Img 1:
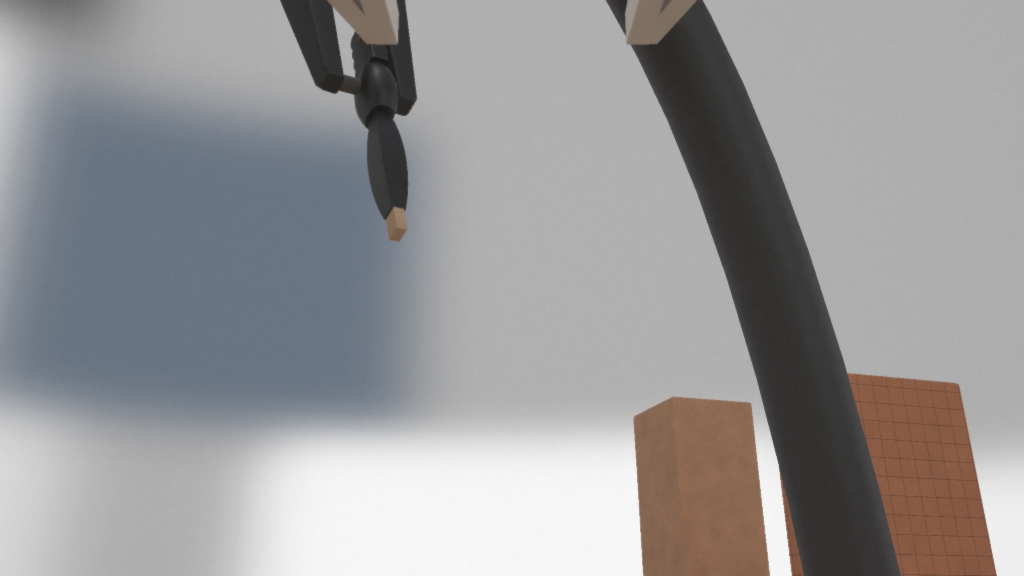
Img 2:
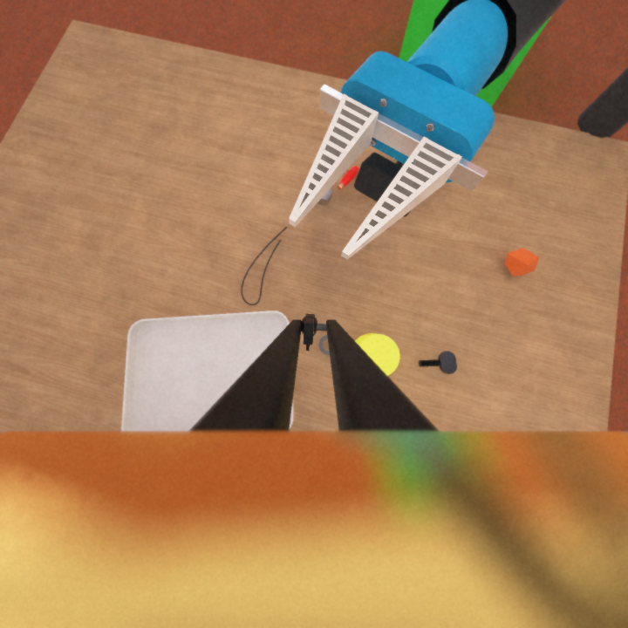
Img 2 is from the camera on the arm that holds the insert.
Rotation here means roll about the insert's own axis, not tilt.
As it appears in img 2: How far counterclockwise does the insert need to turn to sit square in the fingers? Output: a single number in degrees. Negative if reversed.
+4

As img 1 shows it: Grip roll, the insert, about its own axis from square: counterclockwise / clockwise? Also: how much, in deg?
counterclockwise, 4 degrees
